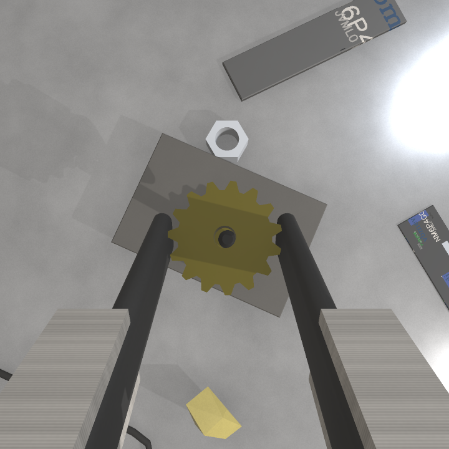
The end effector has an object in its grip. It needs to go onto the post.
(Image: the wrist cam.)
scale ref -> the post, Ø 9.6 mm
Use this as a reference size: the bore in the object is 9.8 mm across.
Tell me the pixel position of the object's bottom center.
(224, 238)
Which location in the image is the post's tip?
(227, 239)
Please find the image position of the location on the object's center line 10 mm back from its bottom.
(224, 237)
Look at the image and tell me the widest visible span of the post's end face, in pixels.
11 px
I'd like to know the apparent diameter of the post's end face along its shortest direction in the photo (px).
11 px
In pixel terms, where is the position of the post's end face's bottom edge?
(227, 244)
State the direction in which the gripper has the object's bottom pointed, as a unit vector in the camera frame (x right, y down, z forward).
[0.01, 0.08, 1.00]
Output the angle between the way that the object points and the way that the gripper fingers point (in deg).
31°
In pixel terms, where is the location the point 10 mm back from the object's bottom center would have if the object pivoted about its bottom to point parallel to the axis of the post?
(224, 237)
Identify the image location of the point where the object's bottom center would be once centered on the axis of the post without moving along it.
(227, 238)
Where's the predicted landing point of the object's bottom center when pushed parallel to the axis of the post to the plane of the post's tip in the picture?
(225, 239)
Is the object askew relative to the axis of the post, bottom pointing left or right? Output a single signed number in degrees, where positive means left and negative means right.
0
